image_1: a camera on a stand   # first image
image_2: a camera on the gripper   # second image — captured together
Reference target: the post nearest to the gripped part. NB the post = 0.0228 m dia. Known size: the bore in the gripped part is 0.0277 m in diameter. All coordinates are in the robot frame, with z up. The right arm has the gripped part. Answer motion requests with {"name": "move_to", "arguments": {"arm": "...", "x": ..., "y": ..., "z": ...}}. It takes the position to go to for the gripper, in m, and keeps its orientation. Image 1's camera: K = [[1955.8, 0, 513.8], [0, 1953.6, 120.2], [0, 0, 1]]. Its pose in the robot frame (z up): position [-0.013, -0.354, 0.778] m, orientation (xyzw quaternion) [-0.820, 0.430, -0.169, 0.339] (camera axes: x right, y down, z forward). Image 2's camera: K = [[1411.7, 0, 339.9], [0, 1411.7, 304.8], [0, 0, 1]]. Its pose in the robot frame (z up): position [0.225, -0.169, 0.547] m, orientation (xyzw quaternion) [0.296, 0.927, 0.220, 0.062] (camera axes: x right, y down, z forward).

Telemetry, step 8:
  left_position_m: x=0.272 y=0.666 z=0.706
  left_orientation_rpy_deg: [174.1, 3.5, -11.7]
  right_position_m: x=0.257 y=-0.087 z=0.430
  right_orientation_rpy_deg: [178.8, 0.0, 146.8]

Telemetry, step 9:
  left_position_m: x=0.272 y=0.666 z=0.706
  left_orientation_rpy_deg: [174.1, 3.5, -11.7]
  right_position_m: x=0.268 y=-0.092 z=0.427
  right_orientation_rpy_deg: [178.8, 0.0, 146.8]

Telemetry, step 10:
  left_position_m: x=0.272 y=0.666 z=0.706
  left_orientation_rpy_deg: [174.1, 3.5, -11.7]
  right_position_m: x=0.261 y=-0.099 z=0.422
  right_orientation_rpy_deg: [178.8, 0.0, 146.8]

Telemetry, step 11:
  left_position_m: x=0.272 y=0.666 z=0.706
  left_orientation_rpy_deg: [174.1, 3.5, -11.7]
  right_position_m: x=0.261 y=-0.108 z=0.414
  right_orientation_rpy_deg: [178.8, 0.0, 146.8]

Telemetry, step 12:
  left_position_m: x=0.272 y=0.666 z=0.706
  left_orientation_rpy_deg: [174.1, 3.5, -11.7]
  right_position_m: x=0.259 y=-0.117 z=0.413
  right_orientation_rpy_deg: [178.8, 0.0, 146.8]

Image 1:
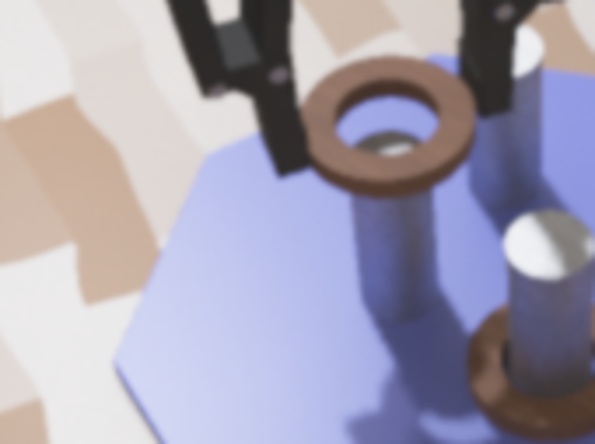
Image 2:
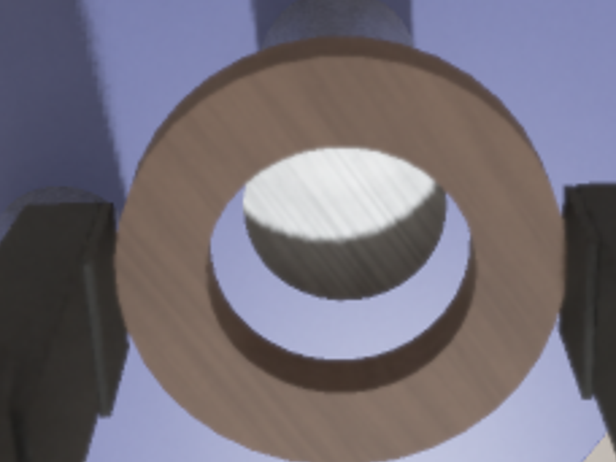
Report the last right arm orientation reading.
[178.8, 0.0, 146.8]
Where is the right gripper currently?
x=0.259 y=-0.117 z=0.413
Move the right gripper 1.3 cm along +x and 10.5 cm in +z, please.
{"name": "move_to", "arguments": {"arm": "right", "x": 0.272, "y": -0.117, "z": 0.518}}
